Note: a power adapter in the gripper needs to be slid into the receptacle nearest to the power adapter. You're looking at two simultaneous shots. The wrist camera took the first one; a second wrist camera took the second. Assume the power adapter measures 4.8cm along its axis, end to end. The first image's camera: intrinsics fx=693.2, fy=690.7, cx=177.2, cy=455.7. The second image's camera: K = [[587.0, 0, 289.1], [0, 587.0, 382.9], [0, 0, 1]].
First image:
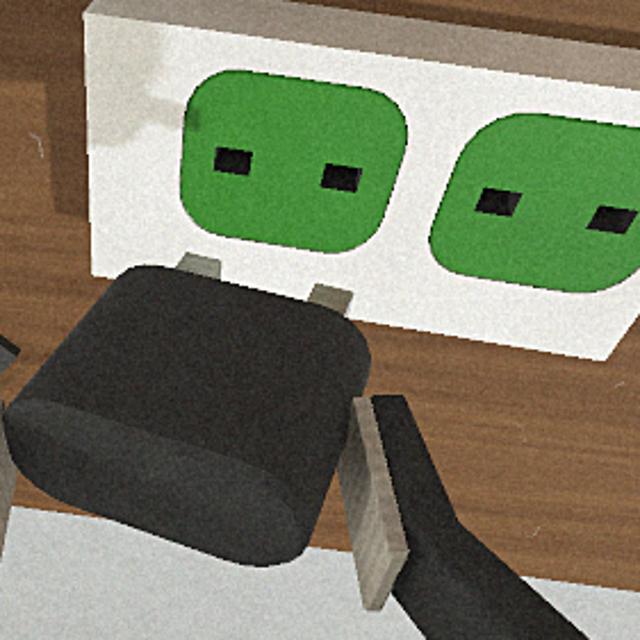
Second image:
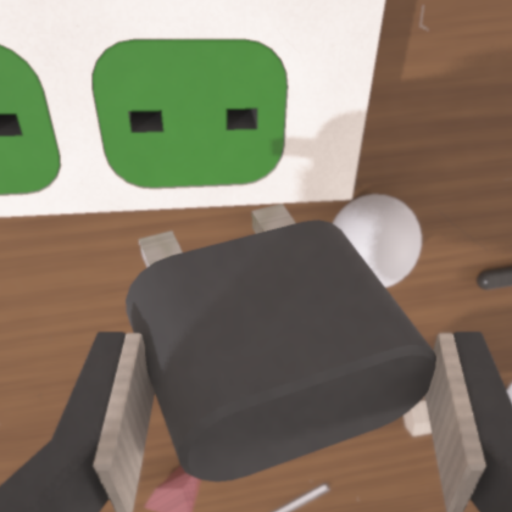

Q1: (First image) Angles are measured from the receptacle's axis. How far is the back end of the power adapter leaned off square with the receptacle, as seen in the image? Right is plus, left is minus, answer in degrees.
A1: -12°
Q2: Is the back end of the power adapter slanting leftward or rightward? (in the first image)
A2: It slants leftward.
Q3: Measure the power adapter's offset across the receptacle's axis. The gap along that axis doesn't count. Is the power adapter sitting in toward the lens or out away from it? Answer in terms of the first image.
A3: in
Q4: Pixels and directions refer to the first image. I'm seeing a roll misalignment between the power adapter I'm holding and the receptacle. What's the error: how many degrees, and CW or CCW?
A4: 4° CCW
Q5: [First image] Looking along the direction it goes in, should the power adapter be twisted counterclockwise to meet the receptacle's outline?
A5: No.
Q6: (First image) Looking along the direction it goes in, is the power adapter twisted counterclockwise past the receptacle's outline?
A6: Yes.
